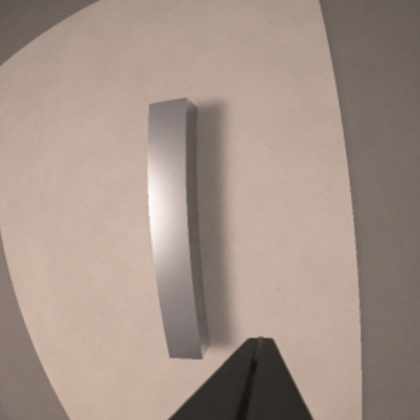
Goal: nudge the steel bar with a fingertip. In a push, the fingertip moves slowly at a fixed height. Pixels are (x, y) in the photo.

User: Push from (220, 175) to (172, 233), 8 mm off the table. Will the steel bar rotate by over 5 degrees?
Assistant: Yes
